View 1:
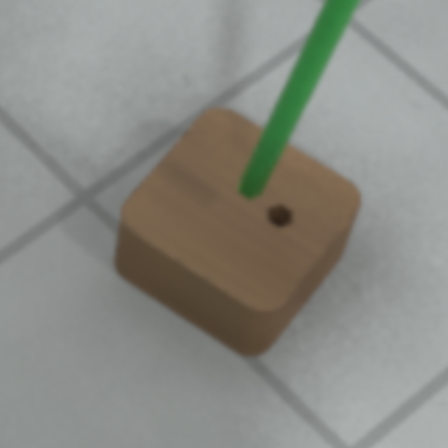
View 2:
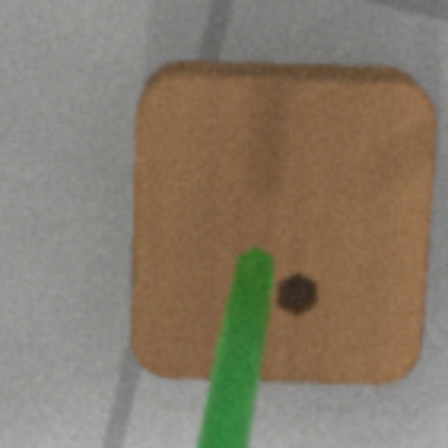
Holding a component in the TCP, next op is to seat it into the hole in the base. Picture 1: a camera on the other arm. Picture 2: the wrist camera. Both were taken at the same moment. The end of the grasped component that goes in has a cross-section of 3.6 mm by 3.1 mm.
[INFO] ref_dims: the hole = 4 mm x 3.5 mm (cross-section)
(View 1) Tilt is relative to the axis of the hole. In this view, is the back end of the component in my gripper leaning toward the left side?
No
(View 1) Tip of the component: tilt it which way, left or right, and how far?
6° to the right
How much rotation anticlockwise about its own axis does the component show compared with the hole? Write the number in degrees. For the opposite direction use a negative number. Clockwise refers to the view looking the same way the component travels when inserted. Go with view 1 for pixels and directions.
+1
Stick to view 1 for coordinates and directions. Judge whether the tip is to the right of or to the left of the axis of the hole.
Left
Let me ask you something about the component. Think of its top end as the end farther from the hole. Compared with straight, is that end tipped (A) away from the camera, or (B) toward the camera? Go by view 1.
B
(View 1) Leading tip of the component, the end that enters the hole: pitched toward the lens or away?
Away
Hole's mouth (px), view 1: (280, 215)
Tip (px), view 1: (249, 189)
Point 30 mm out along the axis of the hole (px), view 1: (317, 85)
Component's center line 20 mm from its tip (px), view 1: (283, 119)
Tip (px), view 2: (256, 266)
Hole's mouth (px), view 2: (297, 294)
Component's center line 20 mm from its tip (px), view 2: (241, 346)
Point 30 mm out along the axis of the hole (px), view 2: (311, 369)
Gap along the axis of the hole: 0.008 m
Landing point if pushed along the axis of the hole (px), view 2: (254, 250)
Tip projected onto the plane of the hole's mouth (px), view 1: (241, 220)
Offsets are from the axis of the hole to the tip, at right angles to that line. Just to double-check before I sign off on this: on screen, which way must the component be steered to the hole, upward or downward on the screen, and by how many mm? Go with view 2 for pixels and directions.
Downward, 4 mm
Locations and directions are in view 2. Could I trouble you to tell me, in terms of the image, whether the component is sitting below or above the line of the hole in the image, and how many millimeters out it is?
Above, 4 mm
